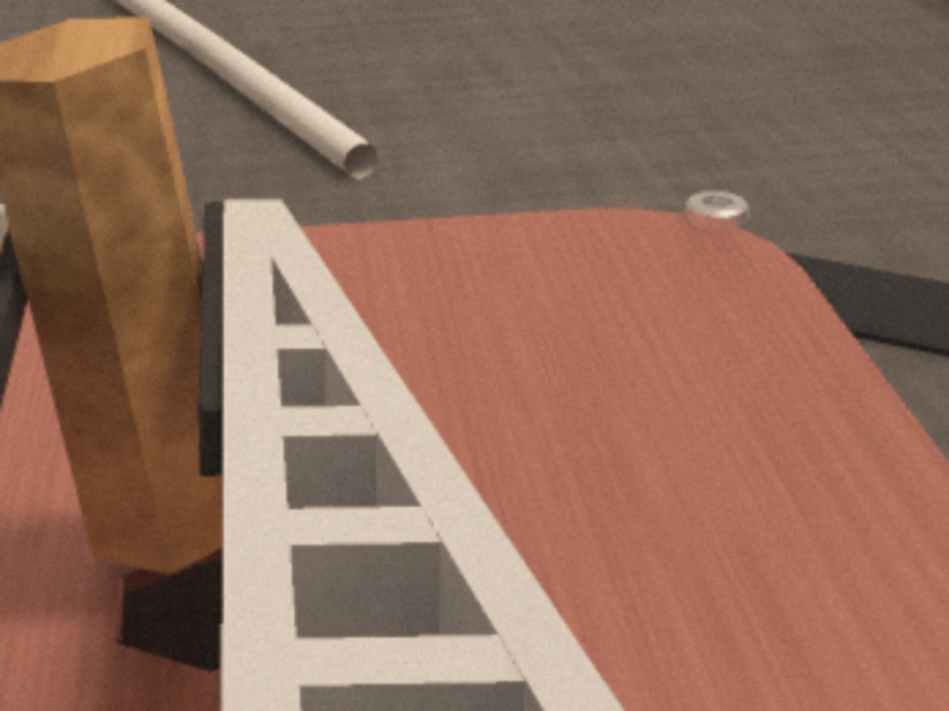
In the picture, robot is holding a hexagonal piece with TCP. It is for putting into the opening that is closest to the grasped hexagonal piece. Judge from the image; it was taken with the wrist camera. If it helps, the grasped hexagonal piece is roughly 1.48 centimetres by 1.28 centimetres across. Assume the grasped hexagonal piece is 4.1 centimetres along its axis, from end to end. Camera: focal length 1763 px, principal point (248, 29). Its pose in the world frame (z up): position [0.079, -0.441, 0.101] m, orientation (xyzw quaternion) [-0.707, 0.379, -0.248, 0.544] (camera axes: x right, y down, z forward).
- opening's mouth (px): (211, 602)
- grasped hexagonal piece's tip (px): (173, 519)
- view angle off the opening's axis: 55.5°
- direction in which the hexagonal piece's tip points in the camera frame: [0.19, 0.94, 0.30]
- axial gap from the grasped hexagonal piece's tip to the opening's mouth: 0.3 cm
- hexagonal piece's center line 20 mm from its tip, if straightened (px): (155, 294)
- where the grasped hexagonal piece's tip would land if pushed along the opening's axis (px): (177, 555)
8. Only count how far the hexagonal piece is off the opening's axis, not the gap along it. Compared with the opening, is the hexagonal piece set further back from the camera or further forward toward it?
Further back
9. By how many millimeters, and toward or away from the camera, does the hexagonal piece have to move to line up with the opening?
7 mm toward the camera.
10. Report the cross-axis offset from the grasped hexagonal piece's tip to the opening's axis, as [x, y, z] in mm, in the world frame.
[-3.6, -6.3, 0.0]
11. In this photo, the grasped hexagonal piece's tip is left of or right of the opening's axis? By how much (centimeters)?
0.2 cm left
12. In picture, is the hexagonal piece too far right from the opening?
No
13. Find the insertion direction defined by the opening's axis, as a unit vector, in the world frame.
[0.00, 0.00, -1.00]
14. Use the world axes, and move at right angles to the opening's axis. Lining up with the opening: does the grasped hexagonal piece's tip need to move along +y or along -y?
-y
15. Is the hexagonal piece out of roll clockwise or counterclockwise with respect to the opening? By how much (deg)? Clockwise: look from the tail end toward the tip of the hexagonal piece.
0.0°
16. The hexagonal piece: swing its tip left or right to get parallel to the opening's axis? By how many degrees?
7.4° left
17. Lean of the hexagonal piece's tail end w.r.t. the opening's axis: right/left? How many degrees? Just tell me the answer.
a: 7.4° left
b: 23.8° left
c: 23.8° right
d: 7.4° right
a
